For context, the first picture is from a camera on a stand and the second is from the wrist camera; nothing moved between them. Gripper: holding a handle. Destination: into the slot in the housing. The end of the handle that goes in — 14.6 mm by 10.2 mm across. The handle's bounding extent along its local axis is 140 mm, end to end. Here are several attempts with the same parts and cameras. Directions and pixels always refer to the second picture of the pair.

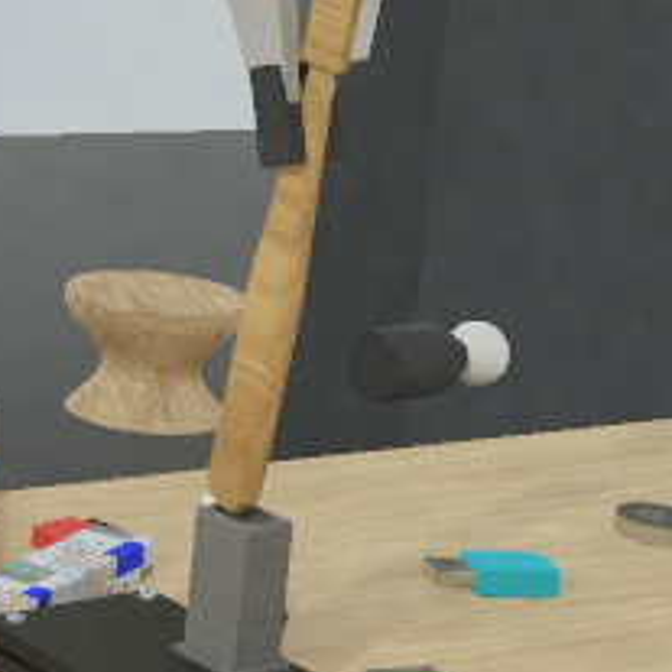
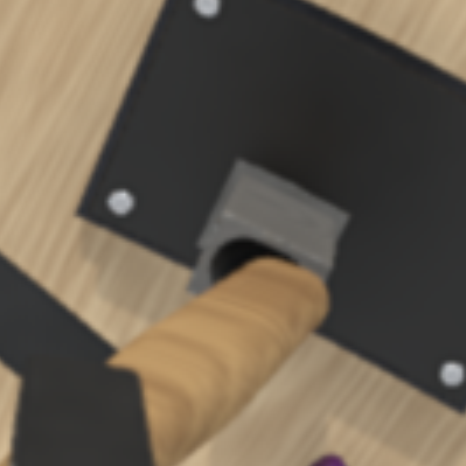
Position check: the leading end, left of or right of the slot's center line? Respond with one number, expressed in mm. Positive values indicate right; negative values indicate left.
5.0
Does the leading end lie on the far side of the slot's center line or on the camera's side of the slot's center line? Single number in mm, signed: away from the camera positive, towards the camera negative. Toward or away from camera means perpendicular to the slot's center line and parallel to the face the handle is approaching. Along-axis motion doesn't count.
0.4
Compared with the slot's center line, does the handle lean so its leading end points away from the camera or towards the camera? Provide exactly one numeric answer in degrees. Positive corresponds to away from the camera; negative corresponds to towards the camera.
3
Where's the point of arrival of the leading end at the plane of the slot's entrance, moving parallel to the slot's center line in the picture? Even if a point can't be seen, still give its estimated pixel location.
(287, 289)

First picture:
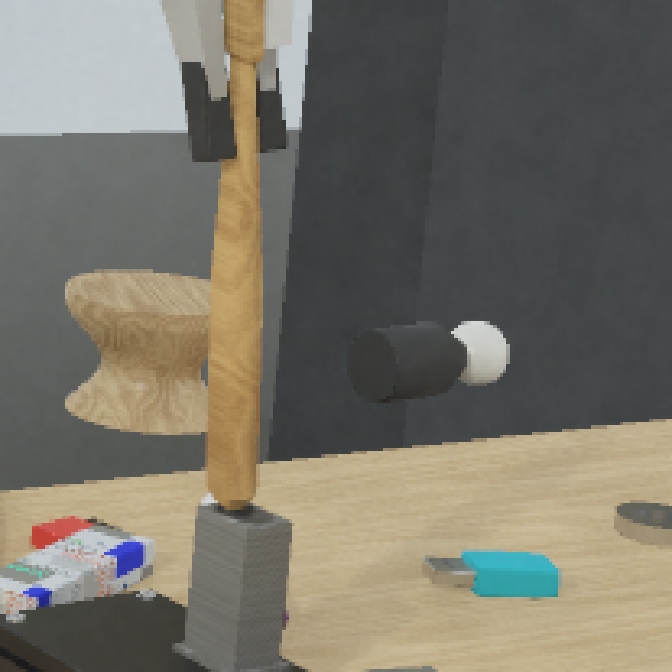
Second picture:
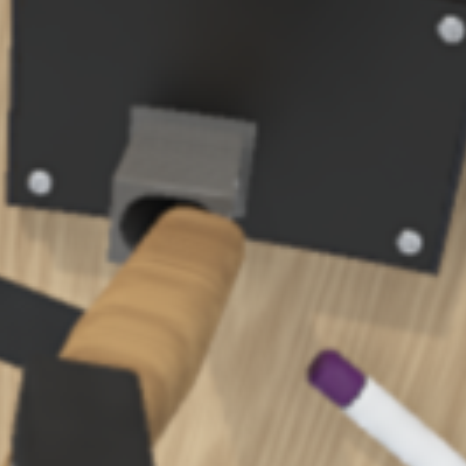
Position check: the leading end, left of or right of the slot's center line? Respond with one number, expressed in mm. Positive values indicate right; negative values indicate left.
5.5
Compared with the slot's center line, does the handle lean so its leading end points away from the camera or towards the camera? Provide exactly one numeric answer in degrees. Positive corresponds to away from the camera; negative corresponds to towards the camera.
8
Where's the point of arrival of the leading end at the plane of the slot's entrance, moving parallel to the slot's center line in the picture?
(203, 235)
